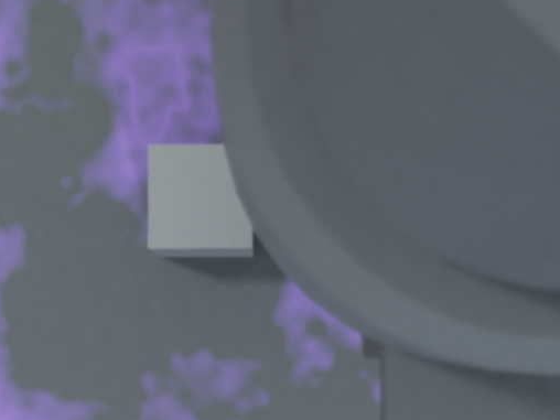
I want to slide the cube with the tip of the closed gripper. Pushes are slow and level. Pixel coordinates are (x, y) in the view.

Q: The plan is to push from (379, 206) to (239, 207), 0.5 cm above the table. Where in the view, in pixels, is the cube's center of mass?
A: (203, 203)

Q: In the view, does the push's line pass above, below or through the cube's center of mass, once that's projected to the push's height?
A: Through it

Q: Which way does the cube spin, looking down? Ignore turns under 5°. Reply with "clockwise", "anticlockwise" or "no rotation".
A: no rotation
